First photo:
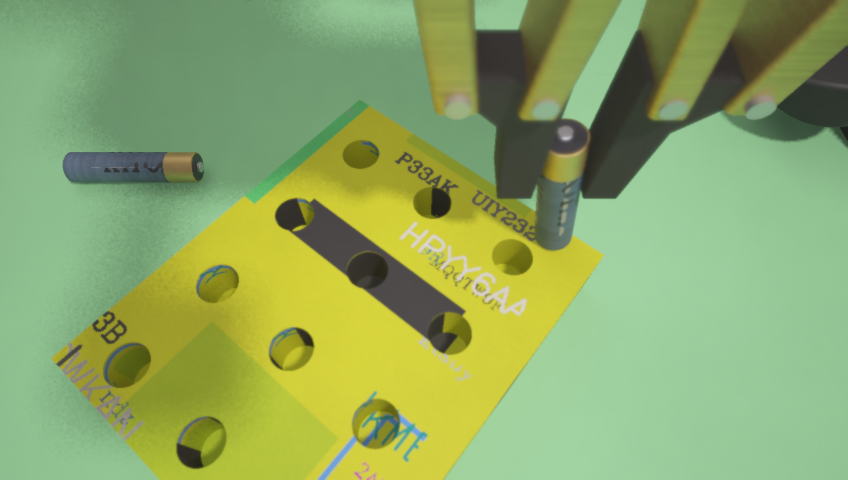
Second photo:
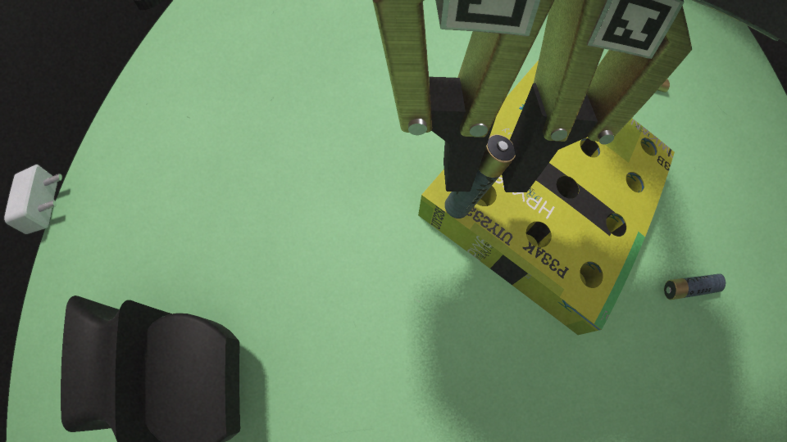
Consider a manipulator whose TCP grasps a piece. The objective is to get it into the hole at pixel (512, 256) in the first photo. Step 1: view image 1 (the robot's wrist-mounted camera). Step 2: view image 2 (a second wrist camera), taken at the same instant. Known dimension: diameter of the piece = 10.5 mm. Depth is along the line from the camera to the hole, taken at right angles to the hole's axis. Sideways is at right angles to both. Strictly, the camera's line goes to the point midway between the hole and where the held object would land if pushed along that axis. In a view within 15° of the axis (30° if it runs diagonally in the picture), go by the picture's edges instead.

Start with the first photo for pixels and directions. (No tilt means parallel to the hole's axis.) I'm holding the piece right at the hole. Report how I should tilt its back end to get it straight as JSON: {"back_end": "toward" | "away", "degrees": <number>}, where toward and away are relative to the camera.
{"back_end": "away", "degrees": 5}

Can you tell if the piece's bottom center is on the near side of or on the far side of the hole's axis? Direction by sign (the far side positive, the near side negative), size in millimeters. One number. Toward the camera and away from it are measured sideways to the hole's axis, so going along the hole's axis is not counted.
11.1

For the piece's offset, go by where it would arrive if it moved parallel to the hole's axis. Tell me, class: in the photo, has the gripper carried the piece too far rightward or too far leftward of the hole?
It has carried it too far rightward.

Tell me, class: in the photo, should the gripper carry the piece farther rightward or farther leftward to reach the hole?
It should carry it farther leftward.

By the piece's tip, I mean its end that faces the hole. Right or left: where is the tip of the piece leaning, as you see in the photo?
right
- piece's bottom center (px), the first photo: (553, 235)
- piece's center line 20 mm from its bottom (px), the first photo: (557, 197)
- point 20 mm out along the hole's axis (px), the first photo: (525, 219)
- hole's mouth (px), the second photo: (483, 193)
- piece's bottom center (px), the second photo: (456, 207)
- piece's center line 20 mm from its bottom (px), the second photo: (474, 183)
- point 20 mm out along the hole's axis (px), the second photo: (494, 170)
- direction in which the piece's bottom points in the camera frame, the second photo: [-0.17, 0.38, 0.91]
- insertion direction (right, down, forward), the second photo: [0.00, 0.38, 0.93]
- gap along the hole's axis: 1.0 mm
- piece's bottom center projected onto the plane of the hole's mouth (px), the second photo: (456, 208)
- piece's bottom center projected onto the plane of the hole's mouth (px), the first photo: (552, 236)
